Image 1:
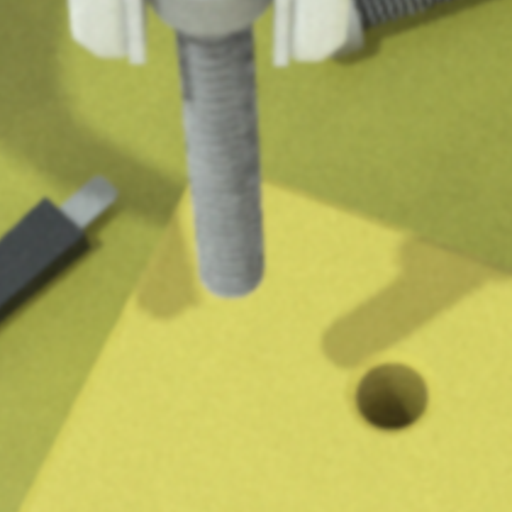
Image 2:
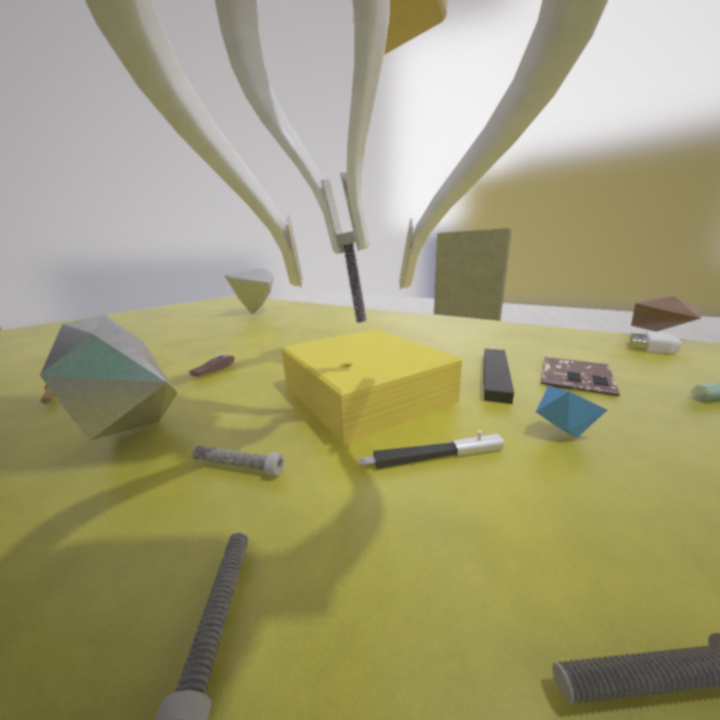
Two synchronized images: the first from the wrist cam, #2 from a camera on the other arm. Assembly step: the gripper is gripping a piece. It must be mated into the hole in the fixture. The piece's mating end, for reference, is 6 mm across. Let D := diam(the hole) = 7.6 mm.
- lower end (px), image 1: (232,273)
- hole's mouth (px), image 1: (391,392)
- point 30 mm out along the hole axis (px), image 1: (382,264)
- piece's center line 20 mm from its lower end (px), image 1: (222,133)
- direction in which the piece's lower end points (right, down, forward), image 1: [0.03, 0.45, 0.90]
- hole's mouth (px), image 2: (344,364)
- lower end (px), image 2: (361,321)
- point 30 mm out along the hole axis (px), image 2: (341,310)
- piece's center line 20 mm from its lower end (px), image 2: (354,280)
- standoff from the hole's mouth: 26.1 mm
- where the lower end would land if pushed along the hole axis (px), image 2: (363,369)
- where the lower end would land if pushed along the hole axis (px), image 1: (260,382)
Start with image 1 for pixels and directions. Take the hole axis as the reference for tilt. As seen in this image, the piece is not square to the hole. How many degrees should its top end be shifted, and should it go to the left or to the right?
5 degrees, to the left
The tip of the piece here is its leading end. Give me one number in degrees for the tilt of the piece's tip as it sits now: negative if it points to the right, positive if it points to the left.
+5°
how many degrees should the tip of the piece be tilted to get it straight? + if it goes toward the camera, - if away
-7°
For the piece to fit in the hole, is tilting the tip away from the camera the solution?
Yes
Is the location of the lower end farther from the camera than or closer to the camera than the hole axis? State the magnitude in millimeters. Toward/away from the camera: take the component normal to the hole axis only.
3.5 mm farther
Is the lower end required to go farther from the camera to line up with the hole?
no
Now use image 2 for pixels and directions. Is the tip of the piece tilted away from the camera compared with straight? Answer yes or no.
yes
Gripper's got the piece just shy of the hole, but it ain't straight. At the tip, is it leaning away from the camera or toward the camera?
Away
